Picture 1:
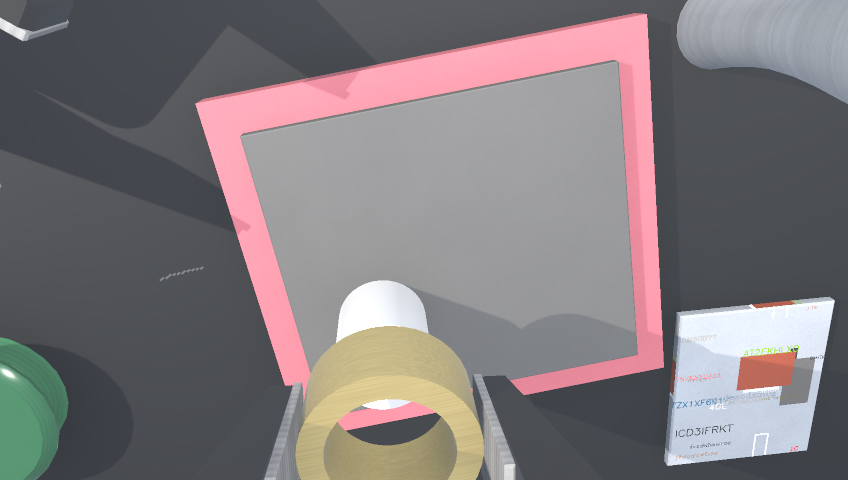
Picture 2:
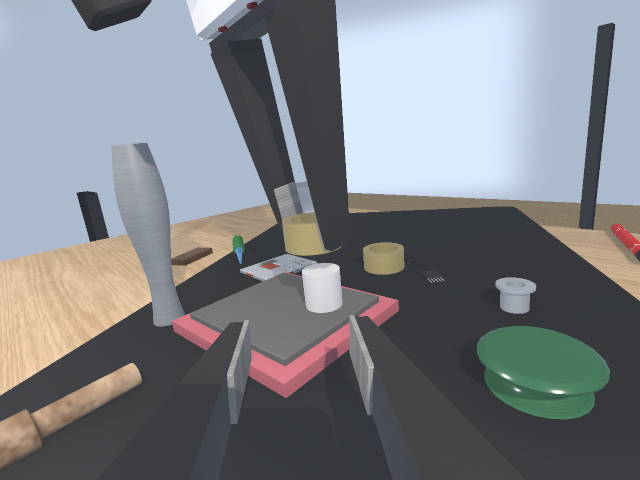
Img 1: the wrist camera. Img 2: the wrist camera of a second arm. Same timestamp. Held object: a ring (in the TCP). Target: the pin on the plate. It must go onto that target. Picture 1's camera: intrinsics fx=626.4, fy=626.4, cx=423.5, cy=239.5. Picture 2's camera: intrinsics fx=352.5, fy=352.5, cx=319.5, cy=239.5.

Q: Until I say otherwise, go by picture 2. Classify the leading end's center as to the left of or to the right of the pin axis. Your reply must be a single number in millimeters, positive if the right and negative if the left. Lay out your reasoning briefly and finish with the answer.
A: Leading end at [314, 246], pin at [320, 269]
Gap along the axis ≈ 16.0 mm
Pushed straight on, it lands at [316, 269]
Its miss has a component of 3.9 px to the left
Scale that way ≈ 1.53 px/mm
Offset = 3.9 / 1.53 = 2.5 mm
So: -2.5
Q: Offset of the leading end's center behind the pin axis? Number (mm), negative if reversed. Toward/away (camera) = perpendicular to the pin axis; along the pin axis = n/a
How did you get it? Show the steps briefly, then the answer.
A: Picture 2: leading end at [314, 246], pin at [320, 269]
Picture 1: leading end at [388, 397], pin at [383, 367]
Let g be the gap along the axis, d the offset away from picture 2's camera, and s the offset to the right in picture 2
s ≈ -2.5 mm
In picture 2 it looks 14.8 mm out along the axis: 0.94 g + 0.34 d = 14.8
In picture 1 it looks 1.1 mm across the axis (right is positive): 0.82 d - 0.57 s = 1.1
Solving: g = 15.9 mm, d = -0.4 mm
So: -0.4
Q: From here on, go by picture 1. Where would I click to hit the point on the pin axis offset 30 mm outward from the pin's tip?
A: [385, 448]
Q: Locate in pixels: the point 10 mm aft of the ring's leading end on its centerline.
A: [389, 426]
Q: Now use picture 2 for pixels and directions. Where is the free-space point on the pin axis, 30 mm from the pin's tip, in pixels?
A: [316, 224]
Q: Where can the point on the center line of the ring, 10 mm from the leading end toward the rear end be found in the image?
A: [312, 231]
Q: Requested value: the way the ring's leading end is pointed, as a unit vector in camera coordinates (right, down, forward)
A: [0.10, 0.96, 0.26]
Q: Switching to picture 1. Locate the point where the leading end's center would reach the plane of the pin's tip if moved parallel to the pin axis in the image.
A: [387, 359]
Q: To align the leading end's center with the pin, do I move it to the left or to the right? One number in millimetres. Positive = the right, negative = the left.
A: -1.1
